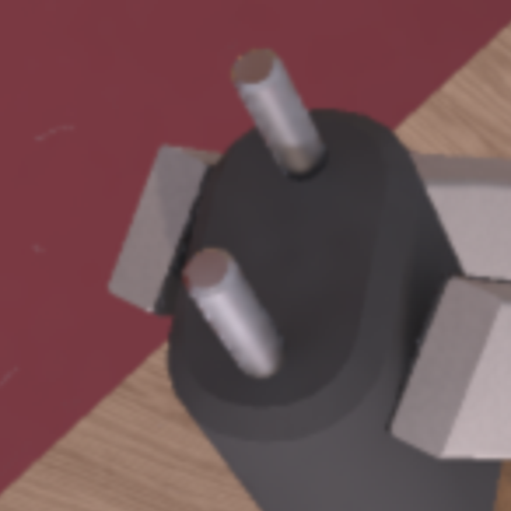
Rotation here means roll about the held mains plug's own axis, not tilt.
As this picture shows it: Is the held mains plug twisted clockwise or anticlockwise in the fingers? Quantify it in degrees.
22 deg anticlockwise
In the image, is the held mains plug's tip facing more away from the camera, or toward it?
Toward
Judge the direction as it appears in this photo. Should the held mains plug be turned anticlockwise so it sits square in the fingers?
No
